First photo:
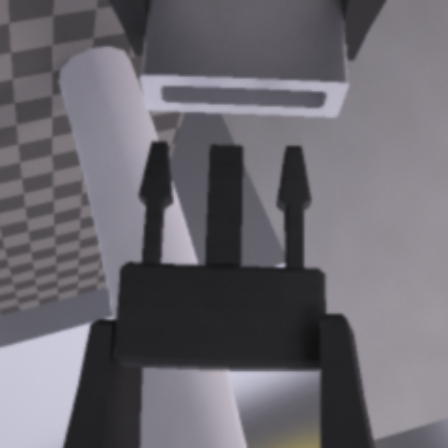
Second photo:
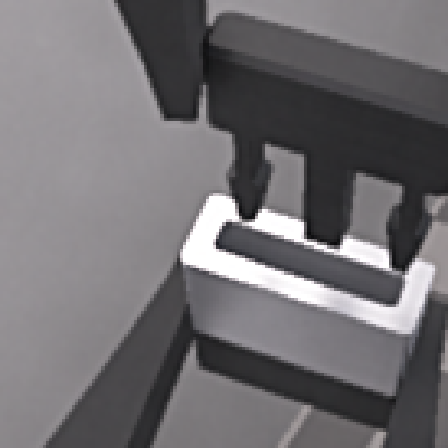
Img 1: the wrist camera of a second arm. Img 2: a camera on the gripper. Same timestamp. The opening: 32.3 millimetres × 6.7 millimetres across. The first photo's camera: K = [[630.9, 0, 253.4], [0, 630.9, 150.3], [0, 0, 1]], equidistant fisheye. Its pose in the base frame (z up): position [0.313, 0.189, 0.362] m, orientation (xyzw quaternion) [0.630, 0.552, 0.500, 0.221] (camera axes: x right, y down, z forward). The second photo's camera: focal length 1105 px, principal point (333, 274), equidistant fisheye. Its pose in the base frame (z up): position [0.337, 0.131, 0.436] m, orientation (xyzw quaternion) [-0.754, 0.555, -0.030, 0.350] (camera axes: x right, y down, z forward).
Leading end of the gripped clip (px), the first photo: (226, 149)
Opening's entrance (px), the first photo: (243, 96)
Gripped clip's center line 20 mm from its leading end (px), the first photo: (223, 254)
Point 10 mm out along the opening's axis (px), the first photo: (242, 143)
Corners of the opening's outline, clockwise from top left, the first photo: (159, 85), (328, 91), (323, 108), (162, 102)
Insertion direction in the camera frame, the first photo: [0.01, -0.90, 0.43]
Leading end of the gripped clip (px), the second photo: (326, 233)
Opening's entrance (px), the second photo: (308, 262)
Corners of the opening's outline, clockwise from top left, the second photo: (224, 217), (409, 276), (396, 310), (208, 248)
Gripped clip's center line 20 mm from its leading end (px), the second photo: (331, 156)
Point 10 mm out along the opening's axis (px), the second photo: (310, 229)
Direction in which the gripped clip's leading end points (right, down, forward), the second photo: [-0.04, 0.50, 0.86]
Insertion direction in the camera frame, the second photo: [-0.05, 0.51, 0.86]
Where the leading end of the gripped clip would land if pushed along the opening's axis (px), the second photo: (323, 273)
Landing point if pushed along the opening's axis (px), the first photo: (228, 93)
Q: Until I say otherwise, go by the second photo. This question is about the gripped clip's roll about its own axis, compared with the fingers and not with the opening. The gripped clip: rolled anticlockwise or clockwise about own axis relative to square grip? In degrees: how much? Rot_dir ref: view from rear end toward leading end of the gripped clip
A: Clockwise, 16°
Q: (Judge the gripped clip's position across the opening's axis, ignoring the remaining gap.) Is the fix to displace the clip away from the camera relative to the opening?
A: Yes
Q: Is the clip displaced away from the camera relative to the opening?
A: No
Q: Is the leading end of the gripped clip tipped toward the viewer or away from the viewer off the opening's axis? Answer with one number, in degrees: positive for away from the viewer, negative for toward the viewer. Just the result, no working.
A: 0
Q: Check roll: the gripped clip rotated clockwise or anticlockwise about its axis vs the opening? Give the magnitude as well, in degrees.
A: 0°
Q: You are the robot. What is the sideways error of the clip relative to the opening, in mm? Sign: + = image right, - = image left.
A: +2.5 mm
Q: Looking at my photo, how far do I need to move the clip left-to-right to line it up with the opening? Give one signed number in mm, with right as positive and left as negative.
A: -2.5 mm
